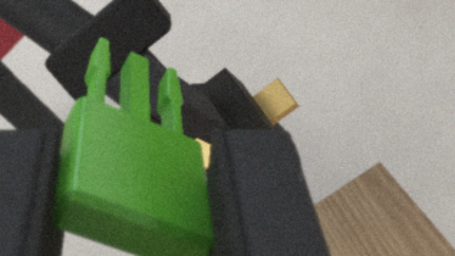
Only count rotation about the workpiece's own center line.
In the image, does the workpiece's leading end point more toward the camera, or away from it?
away

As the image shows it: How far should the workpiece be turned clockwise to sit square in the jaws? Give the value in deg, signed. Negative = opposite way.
-26.4
